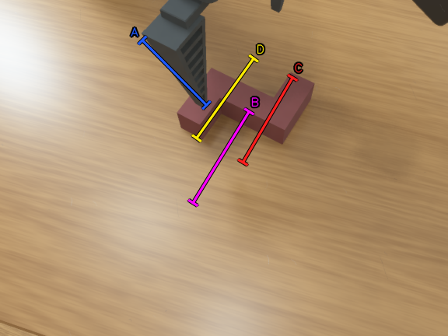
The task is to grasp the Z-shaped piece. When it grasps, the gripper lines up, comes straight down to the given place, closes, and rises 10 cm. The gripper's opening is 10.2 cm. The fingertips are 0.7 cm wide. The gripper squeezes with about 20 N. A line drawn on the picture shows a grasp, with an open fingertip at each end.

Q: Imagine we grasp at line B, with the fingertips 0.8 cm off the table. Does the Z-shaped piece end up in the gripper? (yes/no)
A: no
